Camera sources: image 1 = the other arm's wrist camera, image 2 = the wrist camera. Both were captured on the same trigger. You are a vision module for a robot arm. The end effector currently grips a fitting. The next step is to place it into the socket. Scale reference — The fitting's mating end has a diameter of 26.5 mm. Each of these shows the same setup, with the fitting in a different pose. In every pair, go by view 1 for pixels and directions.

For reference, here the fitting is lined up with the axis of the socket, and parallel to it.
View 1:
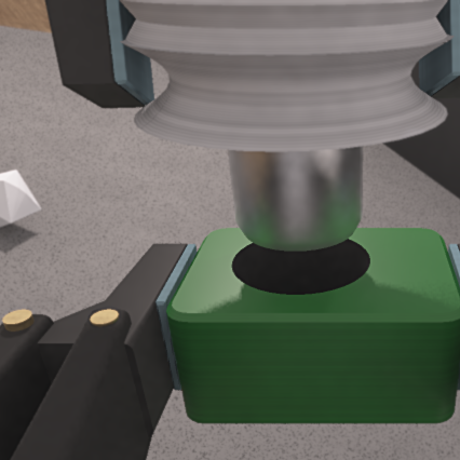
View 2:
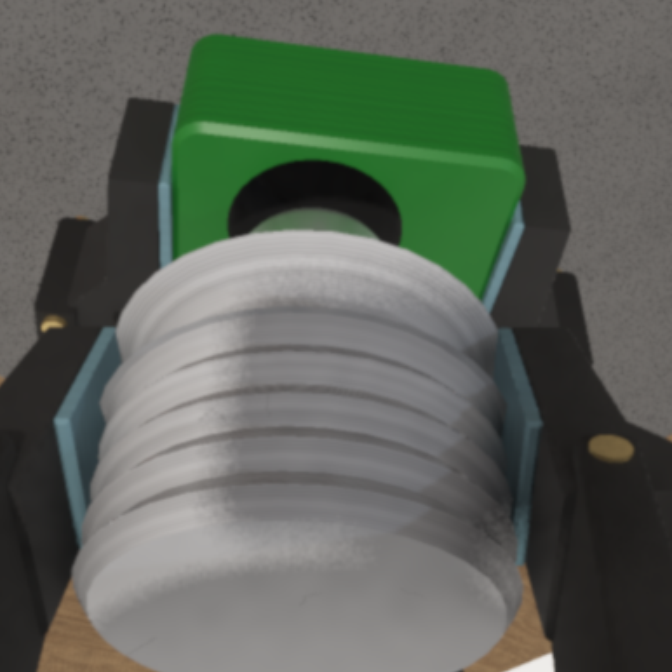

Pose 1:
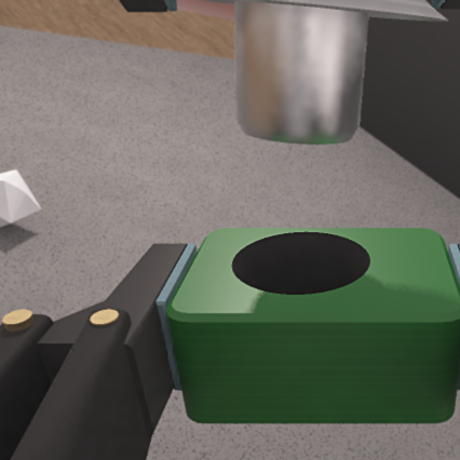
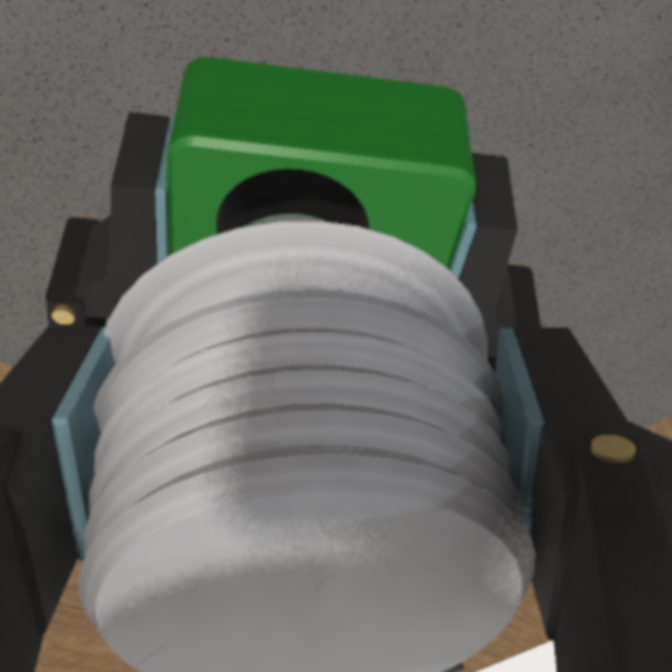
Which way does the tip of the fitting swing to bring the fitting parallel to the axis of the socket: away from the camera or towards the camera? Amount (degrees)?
4° away
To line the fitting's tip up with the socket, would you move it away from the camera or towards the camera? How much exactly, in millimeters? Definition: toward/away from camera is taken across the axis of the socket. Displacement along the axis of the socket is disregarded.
12.9 mm towards
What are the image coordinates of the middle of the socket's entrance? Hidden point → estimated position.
(301, 260)
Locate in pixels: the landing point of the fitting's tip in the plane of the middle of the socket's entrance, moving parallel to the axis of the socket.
(302, 235)
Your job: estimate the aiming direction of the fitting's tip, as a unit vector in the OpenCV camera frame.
[-0.08, 0.90, 0.42]

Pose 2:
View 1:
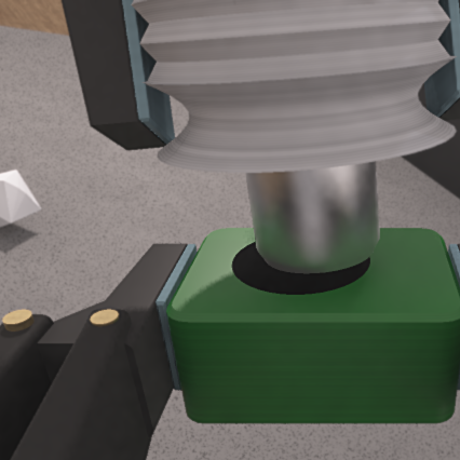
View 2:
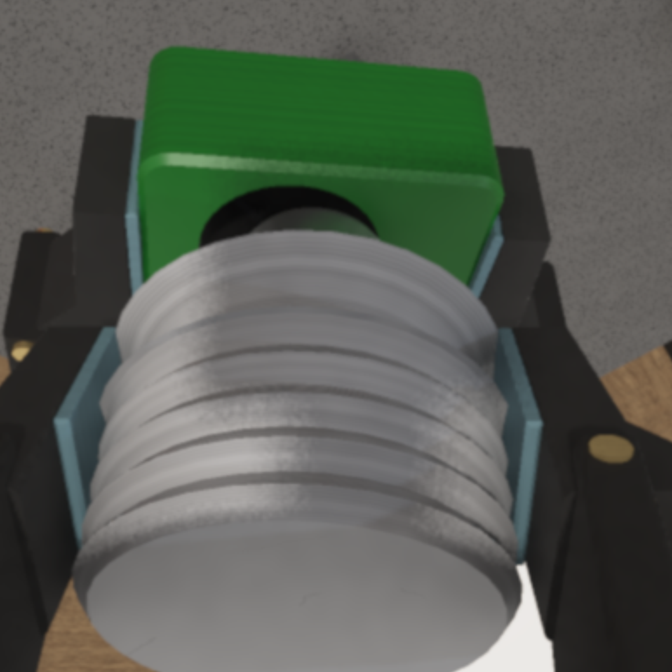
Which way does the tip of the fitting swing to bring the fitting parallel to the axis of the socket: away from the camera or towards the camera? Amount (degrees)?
5° away
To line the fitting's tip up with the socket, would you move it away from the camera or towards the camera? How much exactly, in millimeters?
0.5 mm away
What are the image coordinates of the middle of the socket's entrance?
(301, 260)
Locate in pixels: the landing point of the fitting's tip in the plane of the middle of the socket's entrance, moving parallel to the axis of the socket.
(319, 260)
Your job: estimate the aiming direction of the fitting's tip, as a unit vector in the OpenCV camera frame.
[0.07, 0.90, 0.43]

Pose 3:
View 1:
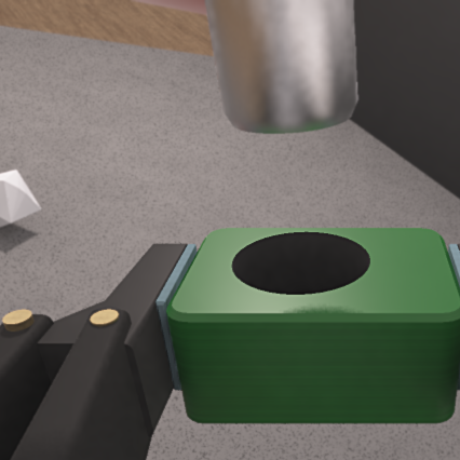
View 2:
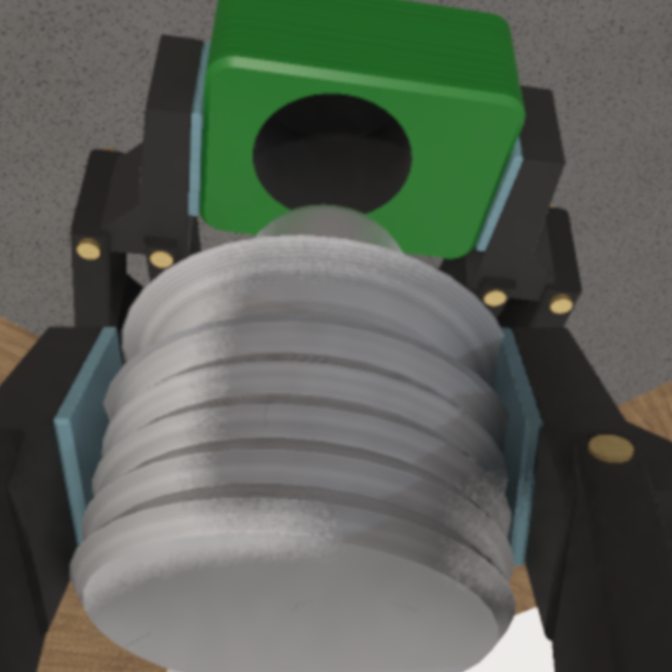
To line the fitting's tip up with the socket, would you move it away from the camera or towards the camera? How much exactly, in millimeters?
4.2 mm towards
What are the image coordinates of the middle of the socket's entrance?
(301, 260)
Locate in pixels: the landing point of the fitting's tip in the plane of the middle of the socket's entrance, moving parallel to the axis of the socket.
(299, 251)
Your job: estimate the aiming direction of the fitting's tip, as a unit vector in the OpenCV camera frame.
[0.05, 0.86, 0.50]

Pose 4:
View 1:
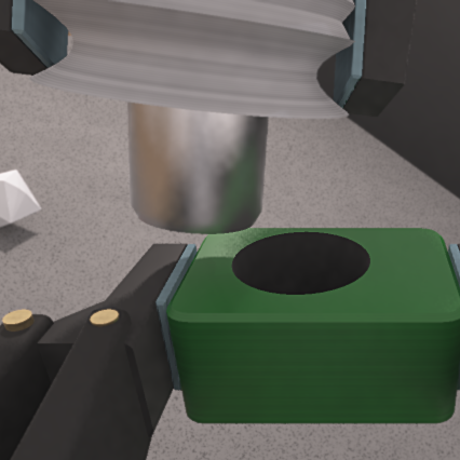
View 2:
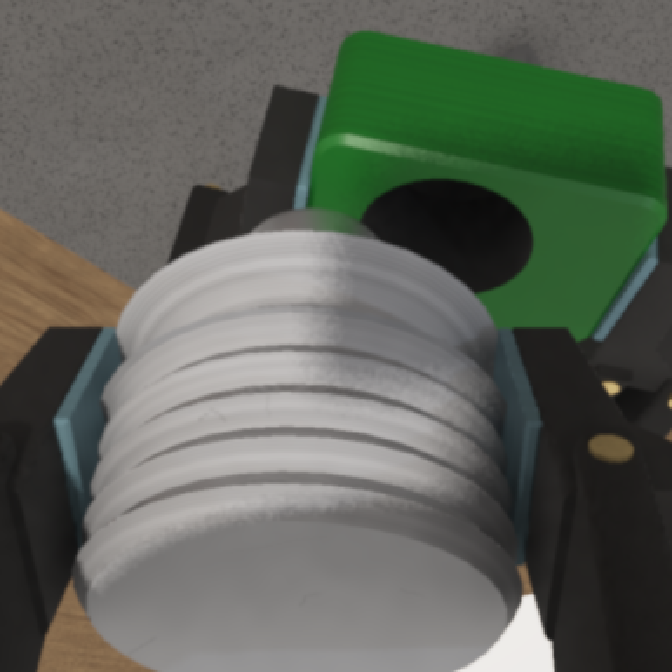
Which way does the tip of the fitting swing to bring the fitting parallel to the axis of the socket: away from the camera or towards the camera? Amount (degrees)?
6° away
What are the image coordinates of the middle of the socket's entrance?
(301, 260)
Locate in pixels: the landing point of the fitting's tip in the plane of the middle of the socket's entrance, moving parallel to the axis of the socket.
(204, 260)
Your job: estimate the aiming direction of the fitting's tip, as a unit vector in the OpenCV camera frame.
[-0.13, 0.92, 0.37]
